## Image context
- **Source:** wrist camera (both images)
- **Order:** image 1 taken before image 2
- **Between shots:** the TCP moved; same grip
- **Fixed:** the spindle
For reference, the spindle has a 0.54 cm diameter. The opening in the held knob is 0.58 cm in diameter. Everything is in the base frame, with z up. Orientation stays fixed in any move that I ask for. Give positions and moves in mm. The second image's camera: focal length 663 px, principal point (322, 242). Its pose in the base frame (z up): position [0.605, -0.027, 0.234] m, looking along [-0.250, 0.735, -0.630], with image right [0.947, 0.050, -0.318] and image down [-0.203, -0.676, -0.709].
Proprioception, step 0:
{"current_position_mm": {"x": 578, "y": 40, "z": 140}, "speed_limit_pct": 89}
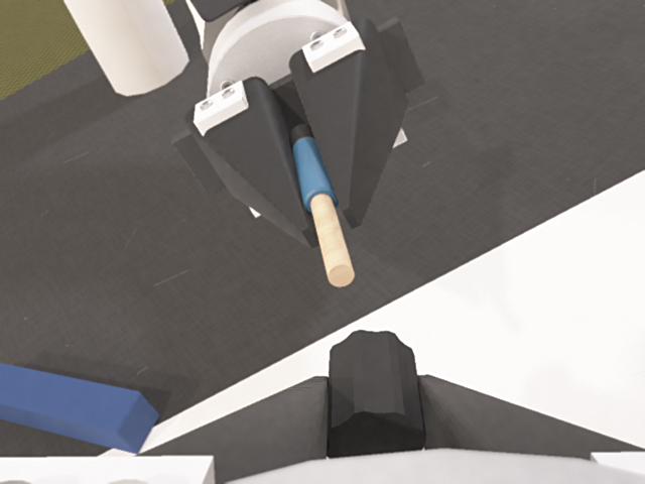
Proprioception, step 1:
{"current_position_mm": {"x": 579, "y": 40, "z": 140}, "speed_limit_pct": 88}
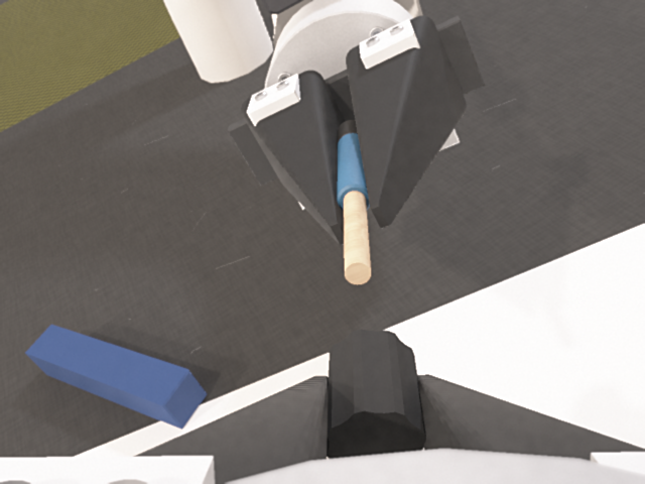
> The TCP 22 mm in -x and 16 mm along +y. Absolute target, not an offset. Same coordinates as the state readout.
{"x": 557, "y": 56, "z": 140}
